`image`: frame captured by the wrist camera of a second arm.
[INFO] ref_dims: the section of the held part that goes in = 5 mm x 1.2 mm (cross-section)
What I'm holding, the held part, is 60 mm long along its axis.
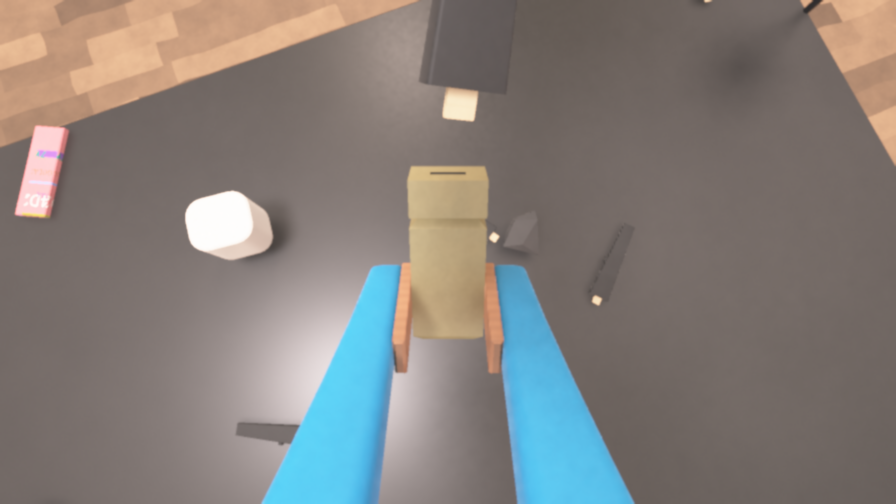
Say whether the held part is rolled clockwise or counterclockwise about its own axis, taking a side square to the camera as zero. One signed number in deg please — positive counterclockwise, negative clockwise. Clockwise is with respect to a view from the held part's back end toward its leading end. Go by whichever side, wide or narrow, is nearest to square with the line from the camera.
20
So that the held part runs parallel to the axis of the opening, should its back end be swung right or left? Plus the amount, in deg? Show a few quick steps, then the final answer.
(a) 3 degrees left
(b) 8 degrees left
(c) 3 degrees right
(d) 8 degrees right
Leading end at [458, 119]
10 mm back along its center line: [467, 52]
If it were straight, that would be at [458, 52]
The difference has a component of 8.8 px right
At about 6.5 px/mm, that's 8.8 / 6.5 = 1.4 mm
Its back end leans asin(1.4 / 10) = 8° that way, so its leading end points left
Final answer: b
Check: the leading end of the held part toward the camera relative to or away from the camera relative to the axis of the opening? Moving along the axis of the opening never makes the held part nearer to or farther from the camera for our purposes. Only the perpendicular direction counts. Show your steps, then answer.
Leading end at [458, 119], opening at [447, 173]
Gap along the axis ≈ 6.5 mm
Pushed straight in, it lands at [457, 158]
Its miss has a component of 14.5 px away from the camera
Scale that way ≈ 1.59 px/mm
Offset = 14.5 / 1.59 = 9.1 mm
Final answer: Away
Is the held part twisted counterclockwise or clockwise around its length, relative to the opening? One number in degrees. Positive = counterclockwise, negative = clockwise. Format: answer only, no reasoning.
18
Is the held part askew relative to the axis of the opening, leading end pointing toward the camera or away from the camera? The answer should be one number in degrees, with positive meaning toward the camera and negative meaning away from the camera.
3
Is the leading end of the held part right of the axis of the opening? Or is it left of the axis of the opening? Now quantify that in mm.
Right, 1.6 mm
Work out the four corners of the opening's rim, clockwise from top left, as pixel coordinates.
[430, 171], [465, 171], [465, 174], [430, 174]
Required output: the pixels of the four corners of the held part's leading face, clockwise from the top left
[442, 116], [471, 120], [473, 121], [444, 118]
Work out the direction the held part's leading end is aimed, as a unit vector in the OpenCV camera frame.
[-0.14, 0.92, 0.36]
